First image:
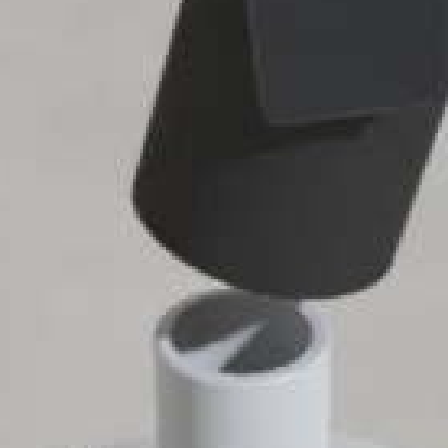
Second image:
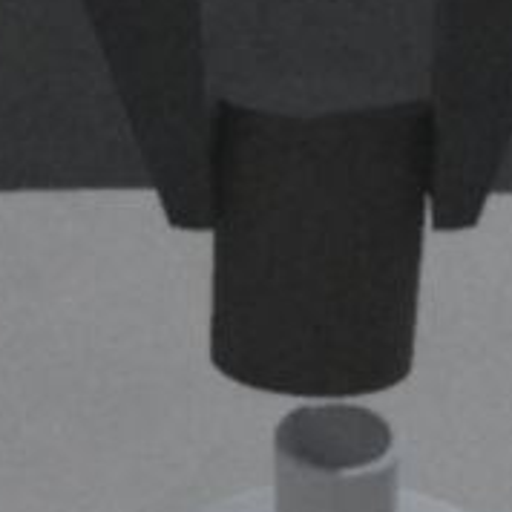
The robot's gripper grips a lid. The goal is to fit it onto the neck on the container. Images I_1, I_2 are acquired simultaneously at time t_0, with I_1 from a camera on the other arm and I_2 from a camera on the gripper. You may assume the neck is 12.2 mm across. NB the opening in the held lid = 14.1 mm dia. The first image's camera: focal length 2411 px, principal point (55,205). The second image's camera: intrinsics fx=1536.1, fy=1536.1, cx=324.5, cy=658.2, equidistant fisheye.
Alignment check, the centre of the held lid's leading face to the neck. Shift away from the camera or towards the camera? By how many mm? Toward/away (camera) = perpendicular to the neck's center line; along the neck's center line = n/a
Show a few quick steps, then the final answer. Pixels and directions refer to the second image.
The second image: leading end at (310,361), neck at (338,435)
The first image: leading end at (262,222), neck at (241,333)
Let g be the gap along the axis, d the offset away from the second image's camera, and s the offset to the right in the second image
s ≈ -2.7 mm
In the second image it looks 6.8 mm out along the axis: 0.79 g + 0.61 d + 0.01 s = 6.8
In the first image it looks 1.5 mm across the axis (right is positive): 0.99 d + 0.11 s = 1.5
Solving: g = 7.2 mm, d = 1.8 mm
Answer: 1.8 mm towards

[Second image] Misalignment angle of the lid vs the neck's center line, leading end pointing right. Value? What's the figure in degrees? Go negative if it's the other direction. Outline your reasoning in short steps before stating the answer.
Leading end at (310,361)
20 mm back along its center line: (323,148)
If it were straight, that would be at (312,167)
The difference has a component of 10.5 px right
At about 11.75 px/mm, that's 10.5 / 11.75 = 0.9 mm
Its tail end leans asin(0.9 / 20) = 3° that way, so its leading end points left
Answer: -3

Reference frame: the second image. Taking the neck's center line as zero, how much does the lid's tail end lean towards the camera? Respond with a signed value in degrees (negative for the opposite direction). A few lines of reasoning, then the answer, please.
Leading end at (310,361)
20 mm back along its center line: (323,148)
If it were straight, that would be at (312,167)
The difference has a component of 25.9 px away from the camera
At about 5.29 px/mm, that's 25.9 / 5.29 = 4.9 mm
Its tail end leans asin(4.9 / 20) = 14° that way, so its leading end points towards the camera
Answer: -14

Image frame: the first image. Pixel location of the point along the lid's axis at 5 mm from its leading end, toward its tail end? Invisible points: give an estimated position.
(280,161)

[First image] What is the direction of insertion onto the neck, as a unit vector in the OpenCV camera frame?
[0.04, 0.86, 0.51]

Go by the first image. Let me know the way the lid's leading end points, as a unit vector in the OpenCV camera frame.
[-0.20, 0.83, 0.53]

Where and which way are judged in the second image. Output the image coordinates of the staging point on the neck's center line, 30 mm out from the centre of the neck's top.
(345,148)

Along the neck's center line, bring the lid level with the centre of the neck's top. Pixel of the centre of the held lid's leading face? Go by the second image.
(310,423)

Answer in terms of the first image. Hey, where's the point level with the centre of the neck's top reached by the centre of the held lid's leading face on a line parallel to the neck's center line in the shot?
(262,310)

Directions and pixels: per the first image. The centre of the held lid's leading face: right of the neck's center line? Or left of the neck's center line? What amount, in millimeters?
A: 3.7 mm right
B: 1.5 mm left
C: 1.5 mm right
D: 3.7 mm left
C
